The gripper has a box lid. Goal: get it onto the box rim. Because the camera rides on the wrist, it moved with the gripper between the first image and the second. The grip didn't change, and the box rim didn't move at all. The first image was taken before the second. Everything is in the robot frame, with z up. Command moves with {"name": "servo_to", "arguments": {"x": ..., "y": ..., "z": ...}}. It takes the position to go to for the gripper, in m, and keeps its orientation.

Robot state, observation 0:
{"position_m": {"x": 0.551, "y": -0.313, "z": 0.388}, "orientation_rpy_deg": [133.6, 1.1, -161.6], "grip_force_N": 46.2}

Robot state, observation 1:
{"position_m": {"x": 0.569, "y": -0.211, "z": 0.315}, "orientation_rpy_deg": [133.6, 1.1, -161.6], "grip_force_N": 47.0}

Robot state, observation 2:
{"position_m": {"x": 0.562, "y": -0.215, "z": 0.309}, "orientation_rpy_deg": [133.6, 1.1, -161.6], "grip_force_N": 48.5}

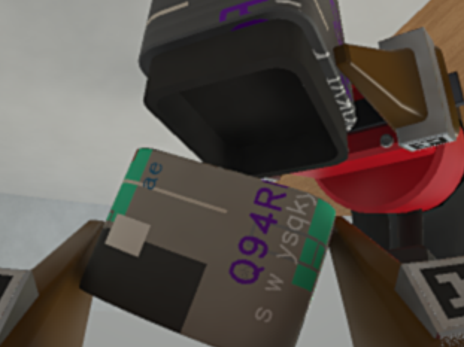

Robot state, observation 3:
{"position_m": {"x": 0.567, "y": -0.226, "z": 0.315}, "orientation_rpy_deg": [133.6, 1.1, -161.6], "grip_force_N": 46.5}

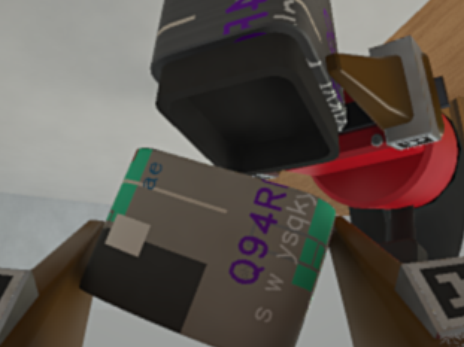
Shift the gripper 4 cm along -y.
{"name": "servo_to", "arguments": {"x": 0.567, "y": -0.266, "z": 0.315}}
